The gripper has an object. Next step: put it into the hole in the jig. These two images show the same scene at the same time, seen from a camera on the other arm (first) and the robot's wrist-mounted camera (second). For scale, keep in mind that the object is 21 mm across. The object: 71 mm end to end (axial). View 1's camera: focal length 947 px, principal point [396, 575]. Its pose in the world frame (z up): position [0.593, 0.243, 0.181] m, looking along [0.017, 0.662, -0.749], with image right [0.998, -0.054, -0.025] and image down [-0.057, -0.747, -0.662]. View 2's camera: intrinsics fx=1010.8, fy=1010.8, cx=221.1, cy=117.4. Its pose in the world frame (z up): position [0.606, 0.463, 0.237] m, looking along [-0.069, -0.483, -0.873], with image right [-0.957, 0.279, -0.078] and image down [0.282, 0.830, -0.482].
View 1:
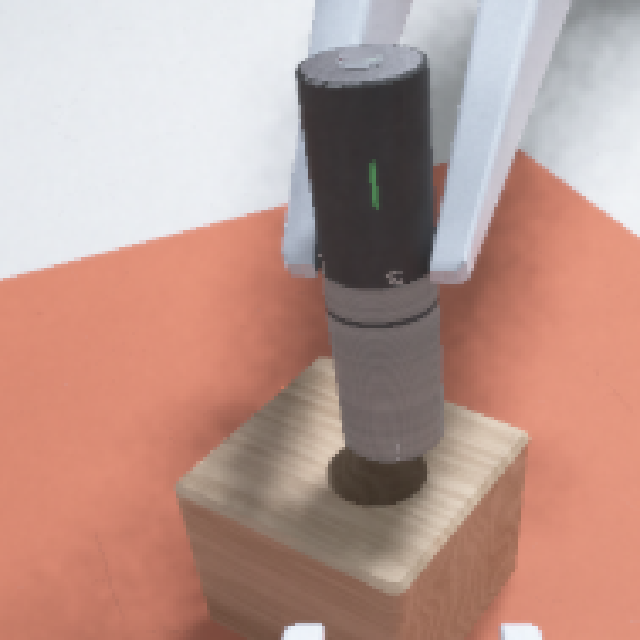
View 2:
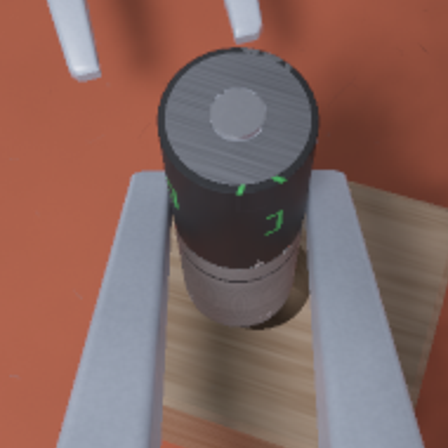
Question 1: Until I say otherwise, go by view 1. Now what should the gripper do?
Tilt the object's back end 2° right and 4° closer to the camera, pivoting on its leading end. Shift the object 4 mm left and 1 mm closer to the camera. Then guide it straight in.
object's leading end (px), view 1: [393, 432]
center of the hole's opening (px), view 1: [377, 471]
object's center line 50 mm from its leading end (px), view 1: [372, 191]
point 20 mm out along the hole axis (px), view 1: [372, 395]
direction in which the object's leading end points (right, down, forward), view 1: [0.07, 0.72, 0.69]
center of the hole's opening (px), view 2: [258, 277]
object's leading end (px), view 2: [238, 273]
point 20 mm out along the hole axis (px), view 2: [253, 239]
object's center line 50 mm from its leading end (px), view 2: [238, 175]
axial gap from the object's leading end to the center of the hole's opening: 9 mm
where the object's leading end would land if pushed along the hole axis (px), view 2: [241, 289]
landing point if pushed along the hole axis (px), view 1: [395, 465]
